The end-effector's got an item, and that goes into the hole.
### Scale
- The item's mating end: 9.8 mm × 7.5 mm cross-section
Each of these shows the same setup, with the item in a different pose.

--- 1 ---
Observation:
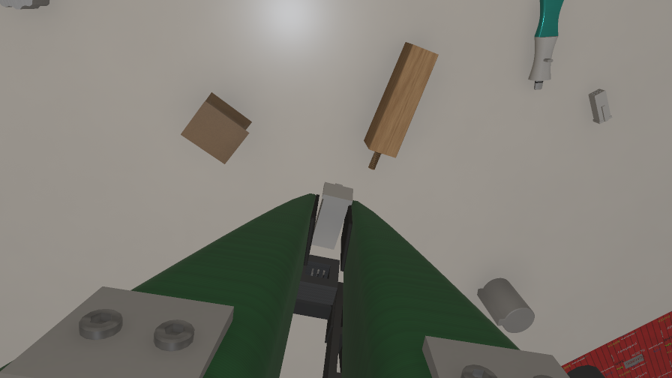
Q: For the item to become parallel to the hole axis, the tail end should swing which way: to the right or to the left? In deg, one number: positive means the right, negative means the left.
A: -3

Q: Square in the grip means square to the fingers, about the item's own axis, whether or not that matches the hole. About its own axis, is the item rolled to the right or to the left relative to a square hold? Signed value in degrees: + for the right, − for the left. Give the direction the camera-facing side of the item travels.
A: 1

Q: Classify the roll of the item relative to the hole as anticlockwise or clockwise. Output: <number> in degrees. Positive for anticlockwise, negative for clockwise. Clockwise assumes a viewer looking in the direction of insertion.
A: 1

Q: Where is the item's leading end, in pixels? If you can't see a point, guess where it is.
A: (322, 241)

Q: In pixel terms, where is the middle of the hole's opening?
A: (317, 269)

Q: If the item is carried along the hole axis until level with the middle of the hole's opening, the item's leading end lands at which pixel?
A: (316, 267)

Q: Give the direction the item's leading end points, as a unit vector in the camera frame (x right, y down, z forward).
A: [-0.24, 0.78, 0.57]

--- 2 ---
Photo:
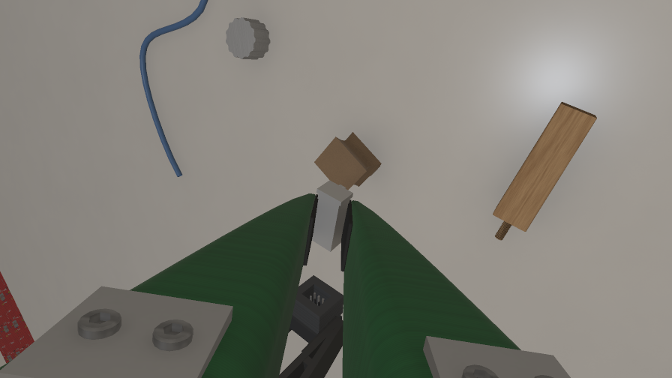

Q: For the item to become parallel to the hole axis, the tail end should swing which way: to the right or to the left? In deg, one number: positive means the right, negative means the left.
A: -5

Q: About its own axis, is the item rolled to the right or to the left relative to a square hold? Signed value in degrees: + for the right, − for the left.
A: -32

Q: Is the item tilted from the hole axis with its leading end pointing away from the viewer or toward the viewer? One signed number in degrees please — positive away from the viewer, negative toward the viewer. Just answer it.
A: 4

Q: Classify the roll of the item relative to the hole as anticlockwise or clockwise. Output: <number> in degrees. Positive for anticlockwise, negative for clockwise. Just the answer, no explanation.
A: 5

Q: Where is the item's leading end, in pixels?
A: (326, 241)

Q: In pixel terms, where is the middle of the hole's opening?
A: (316, 294)

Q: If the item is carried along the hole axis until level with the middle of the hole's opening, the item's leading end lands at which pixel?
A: (323, 288)

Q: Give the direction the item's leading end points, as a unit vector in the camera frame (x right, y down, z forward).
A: [-0.14, 0.80, 0.58]

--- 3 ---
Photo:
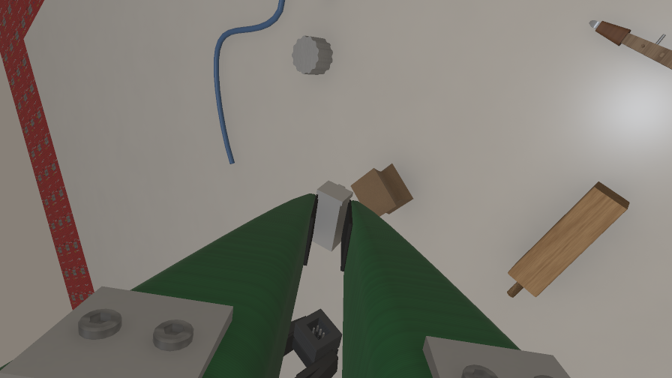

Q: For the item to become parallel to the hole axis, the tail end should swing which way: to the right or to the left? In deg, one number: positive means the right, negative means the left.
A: 0

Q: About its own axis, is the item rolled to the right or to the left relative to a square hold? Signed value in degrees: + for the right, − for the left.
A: -28

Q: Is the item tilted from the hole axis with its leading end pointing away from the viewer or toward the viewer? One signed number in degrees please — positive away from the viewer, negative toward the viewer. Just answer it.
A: 0

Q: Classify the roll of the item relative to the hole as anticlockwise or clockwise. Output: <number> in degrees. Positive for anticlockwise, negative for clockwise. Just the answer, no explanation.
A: 20

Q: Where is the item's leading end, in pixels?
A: (326, 241)

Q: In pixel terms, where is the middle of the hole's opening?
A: (318, 328)

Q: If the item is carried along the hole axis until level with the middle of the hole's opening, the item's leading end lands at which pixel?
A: (310, 329)

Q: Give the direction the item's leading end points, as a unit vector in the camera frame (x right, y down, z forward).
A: [-0.14, 0.80, 0.58]

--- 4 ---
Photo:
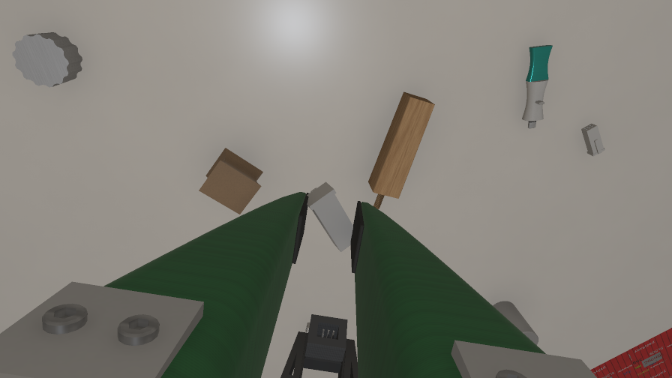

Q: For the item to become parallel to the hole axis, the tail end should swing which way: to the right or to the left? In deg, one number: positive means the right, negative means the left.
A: 33

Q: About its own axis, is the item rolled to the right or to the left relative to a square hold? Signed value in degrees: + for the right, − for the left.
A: 32

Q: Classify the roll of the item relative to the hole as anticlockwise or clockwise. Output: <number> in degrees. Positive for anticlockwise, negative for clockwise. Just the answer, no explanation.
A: 31

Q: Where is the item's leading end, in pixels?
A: (346, 241)

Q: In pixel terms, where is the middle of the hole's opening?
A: (328, 330)

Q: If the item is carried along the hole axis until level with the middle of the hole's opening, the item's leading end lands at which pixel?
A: (328, 324)

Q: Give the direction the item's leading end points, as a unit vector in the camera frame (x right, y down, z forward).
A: [0.43, 0.74, 0.51]

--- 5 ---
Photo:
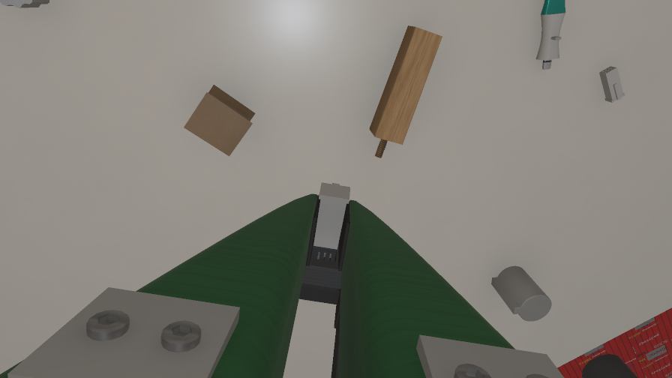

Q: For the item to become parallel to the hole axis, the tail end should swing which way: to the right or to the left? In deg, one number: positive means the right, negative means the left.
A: 0

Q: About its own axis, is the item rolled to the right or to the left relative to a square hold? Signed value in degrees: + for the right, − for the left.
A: 0

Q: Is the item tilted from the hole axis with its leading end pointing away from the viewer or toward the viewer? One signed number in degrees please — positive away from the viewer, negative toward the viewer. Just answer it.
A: 0

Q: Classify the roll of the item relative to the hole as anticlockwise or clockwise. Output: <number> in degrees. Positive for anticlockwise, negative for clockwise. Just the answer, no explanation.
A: 0

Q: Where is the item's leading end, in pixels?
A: (326, 241)

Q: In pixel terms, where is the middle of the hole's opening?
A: (324, 252)

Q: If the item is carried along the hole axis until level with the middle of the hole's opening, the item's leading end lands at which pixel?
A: (324, 252)

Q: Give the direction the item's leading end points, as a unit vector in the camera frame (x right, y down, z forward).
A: [-0.14, 0.80, 0.58]

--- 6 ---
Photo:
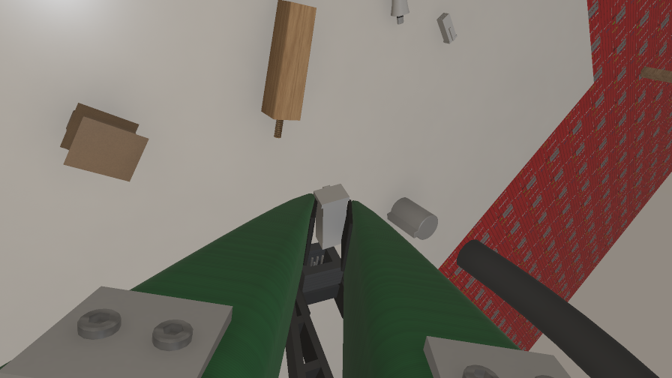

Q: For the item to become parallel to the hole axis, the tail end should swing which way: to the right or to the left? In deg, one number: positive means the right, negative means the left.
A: 7

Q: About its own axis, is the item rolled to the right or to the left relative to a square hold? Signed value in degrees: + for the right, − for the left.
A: 29

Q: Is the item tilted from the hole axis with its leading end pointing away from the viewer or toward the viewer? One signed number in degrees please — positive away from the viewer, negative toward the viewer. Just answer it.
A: 5

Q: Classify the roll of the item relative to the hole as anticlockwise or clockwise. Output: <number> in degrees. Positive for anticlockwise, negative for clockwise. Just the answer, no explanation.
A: 1

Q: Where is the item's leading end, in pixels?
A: (329, 240)

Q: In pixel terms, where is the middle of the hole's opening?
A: (318, 256)

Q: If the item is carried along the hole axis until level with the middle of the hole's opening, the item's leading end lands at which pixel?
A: (325, 259)

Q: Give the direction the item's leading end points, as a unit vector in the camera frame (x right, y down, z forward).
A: [-0.03, 0.74, 0.67]

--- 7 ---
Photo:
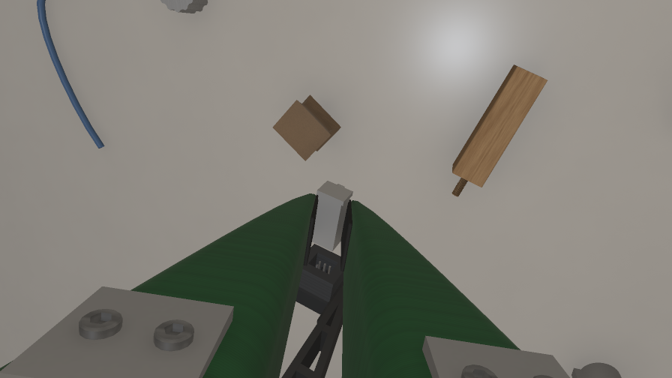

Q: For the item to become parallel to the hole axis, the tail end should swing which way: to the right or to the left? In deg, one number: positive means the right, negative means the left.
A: 0

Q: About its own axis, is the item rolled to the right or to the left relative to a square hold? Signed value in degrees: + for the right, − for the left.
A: -24

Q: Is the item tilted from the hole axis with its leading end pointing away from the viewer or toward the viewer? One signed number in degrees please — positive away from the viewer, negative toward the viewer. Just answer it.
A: 0

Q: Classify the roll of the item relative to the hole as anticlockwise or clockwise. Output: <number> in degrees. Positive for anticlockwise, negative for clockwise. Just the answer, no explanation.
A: 0

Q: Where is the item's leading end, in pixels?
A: (326, 241)

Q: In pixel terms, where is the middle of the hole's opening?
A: (323, 263)

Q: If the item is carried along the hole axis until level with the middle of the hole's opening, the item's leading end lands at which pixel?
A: (322, 262)

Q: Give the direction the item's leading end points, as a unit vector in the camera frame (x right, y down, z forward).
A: [-0.14, 0.80, 0.58]

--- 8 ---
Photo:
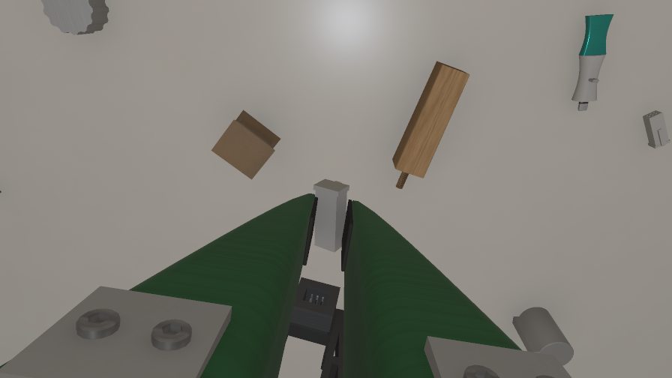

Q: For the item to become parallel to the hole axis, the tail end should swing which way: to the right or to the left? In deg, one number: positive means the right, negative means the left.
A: 7

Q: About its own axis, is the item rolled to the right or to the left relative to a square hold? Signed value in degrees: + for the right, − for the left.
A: -30

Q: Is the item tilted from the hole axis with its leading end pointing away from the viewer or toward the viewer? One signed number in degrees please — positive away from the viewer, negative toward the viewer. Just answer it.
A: -14

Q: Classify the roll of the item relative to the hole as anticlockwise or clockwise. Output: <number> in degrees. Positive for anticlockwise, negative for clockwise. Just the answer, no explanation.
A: -22

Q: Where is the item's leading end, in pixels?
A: (329, 245)

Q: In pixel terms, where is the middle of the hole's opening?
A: (316, 296)

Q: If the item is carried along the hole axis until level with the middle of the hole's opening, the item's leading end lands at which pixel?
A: (321, 288)

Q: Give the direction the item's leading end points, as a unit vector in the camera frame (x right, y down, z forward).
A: [-0.03, 0.92, 0.38]
